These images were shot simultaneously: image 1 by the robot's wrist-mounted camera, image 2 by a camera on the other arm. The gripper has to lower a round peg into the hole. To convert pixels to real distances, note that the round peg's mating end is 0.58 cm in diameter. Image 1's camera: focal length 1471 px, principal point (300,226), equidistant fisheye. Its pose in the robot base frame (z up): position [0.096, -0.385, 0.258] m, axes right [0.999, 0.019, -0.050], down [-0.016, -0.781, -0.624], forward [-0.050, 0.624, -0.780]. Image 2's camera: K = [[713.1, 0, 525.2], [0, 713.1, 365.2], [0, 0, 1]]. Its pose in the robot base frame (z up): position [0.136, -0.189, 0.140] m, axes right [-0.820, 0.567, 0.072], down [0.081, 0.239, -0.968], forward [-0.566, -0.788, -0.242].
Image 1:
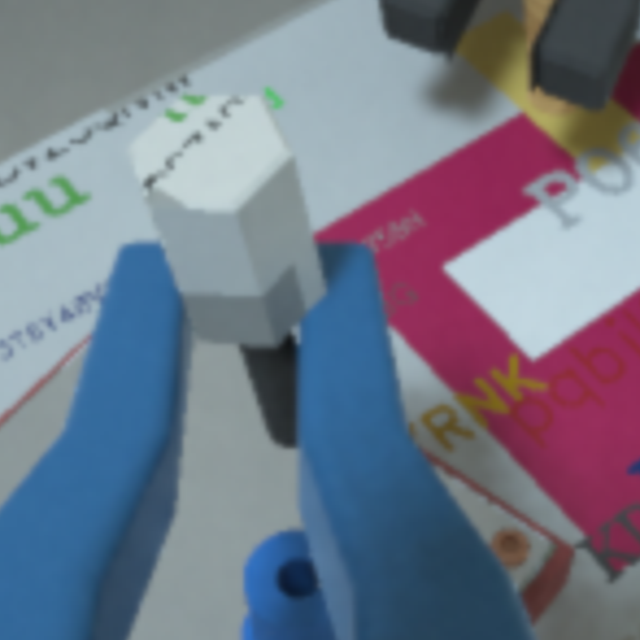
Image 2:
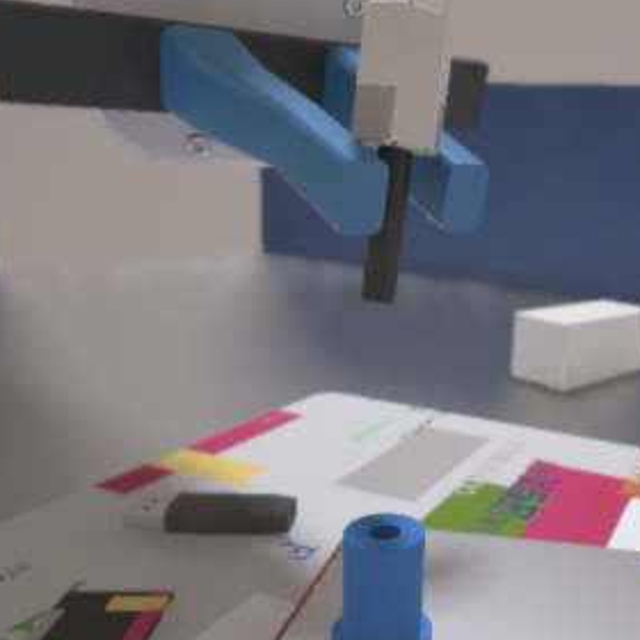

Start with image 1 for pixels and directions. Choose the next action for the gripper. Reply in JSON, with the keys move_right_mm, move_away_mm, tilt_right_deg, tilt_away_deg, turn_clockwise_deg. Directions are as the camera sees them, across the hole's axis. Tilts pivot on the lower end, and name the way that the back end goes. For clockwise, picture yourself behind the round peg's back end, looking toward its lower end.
{"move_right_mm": -1.5, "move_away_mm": 1.8, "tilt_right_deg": 6, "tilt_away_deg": -1, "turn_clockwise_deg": 0}
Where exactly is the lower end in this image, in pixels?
(292,425)
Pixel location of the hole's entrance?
(297,577)
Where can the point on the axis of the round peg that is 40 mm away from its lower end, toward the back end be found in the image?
(221,194)
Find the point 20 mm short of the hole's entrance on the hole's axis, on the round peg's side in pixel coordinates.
(289,509)
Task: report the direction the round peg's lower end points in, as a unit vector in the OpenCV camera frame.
[0.15, 0.62, 0.77]
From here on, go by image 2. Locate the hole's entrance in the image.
(384,531)
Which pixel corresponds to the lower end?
(377,300)
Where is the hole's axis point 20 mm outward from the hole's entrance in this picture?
(387,429)
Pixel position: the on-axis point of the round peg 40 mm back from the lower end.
(406,55)
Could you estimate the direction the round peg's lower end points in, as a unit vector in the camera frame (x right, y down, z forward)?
[-0.15, 0.97, 0.18]
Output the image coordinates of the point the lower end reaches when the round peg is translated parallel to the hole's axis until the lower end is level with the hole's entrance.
(372,529)
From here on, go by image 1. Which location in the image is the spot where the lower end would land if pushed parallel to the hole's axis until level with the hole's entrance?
(310,588)
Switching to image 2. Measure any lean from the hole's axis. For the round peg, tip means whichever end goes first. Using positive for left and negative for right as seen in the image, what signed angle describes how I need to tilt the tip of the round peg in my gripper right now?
-5°
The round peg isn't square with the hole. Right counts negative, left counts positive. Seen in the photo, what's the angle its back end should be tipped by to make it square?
5°
